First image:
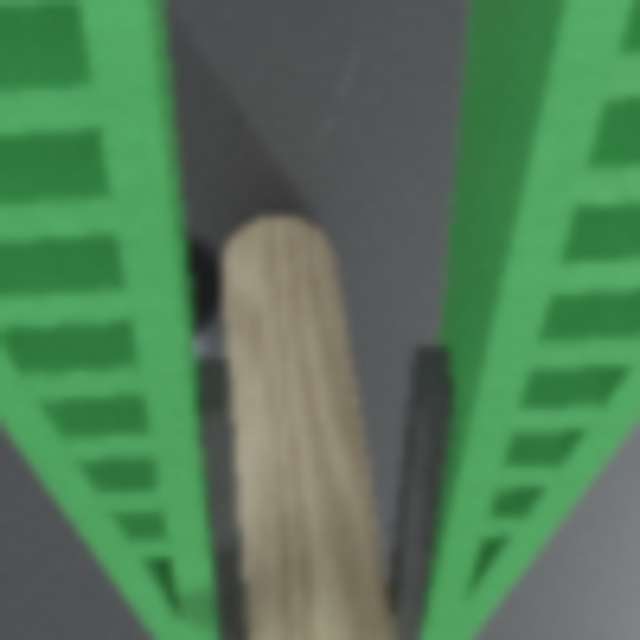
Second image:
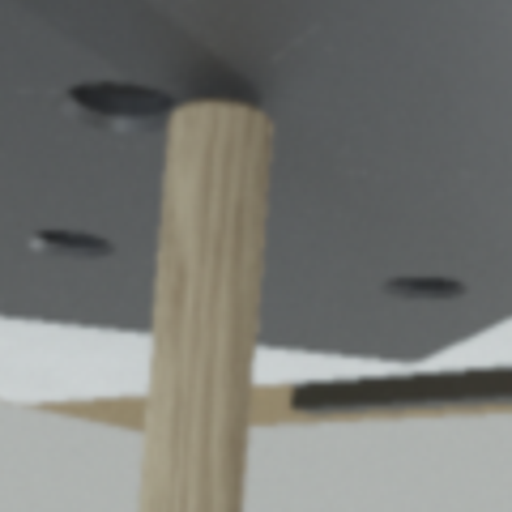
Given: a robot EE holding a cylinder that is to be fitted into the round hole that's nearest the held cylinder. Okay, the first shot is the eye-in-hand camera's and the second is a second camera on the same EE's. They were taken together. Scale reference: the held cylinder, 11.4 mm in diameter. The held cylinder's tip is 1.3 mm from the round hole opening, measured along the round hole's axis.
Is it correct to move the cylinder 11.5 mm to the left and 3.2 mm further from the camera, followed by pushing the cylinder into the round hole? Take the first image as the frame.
Yes. It's already straight, so go ahead.
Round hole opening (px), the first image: (167, 297)
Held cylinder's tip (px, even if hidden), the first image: (278, 266)
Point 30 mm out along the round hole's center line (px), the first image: (171, 453)
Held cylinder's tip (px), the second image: (221, 115)
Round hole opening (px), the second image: (120, 108)
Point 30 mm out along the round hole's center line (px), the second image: (98, 368)
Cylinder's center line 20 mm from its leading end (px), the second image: (207, 292)
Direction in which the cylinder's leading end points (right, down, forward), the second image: [0.08, -0.99, 0.07]
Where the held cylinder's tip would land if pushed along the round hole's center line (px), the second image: (222, 104)
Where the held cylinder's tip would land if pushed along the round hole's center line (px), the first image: (277, 260)
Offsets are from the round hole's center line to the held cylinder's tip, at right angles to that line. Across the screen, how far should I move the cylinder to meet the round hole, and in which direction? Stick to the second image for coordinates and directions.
11.4 mm to the left
